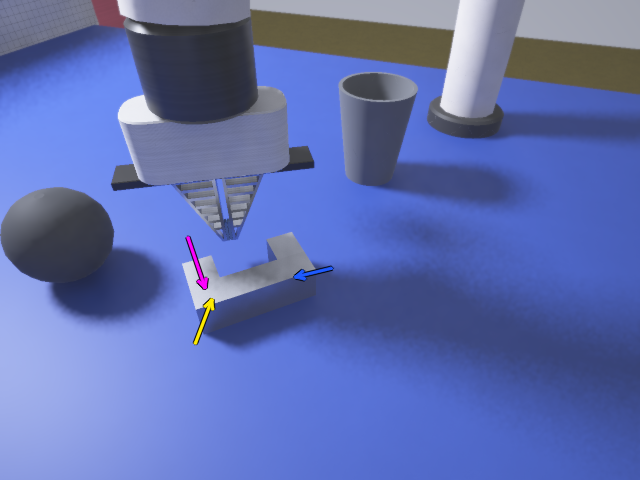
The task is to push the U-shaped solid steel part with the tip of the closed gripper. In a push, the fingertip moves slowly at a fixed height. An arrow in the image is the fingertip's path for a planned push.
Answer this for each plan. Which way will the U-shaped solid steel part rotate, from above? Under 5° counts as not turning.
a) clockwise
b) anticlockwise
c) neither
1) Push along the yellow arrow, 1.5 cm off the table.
a
